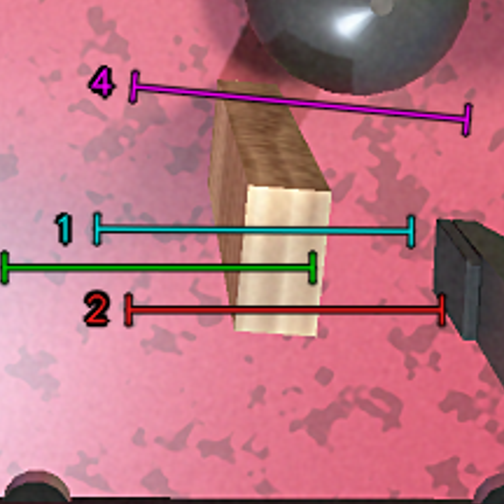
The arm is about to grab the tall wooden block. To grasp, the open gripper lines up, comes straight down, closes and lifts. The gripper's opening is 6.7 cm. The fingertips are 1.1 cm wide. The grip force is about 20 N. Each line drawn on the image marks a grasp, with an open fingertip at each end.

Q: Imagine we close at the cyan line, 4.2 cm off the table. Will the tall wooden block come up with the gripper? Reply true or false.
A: true
